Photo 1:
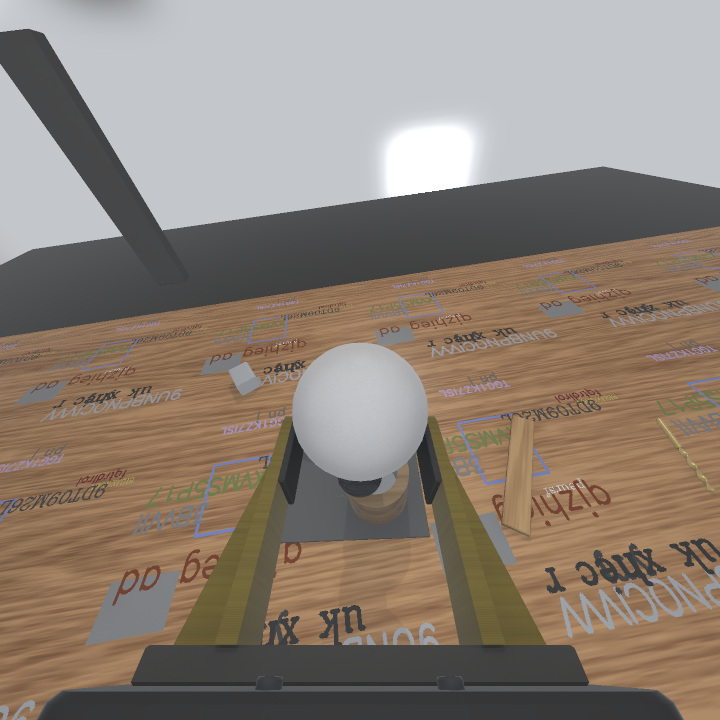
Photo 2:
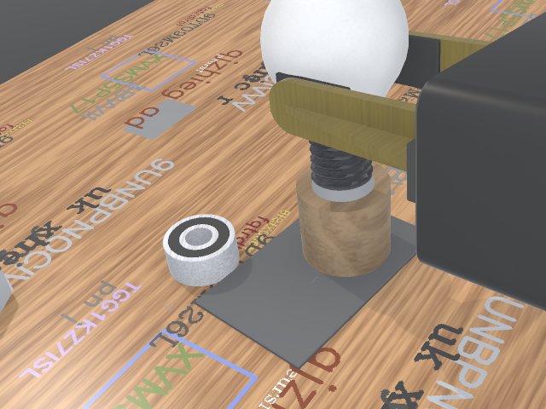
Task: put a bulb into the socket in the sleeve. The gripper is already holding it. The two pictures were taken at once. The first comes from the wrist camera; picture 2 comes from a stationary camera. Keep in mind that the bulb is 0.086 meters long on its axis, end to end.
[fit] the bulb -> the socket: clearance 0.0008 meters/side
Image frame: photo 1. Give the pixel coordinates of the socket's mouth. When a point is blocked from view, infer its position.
[374, 470]
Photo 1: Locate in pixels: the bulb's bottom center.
[360, 474]
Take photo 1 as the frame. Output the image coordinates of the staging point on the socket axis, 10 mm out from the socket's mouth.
[374, 463]
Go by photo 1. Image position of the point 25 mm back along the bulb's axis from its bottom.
[360, 451]
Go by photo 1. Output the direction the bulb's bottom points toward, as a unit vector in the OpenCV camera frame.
[0.00, 0.77, 0.64]
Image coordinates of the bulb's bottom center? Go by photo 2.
[342, 176]
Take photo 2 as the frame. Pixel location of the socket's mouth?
[343, 182]
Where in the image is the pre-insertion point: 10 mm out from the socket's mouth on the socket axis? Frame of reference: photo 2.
[342, 164]
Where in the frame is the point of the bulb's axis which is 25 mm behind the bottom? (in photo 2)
[338, 121]
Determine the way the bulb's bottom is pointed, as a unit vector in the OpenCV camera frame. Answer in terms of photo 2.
[0.10, 0.86, 0.50]
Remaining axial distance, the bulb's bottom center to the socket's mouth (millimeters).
10.8 mm
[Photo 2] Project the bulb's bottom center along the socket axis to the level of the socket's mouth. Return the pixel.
[343, 197]
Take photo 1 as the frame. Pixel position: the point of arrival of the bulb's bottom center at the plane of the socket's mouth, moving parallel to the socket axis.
[361, 481]
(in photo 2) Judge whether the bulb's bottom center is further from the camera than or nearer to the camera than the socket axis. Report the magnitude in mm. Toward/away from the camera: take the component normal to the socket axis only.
10.5 mm nearer
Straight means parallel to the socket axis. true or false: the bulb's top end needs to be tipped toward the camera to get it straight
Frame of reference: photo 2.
true
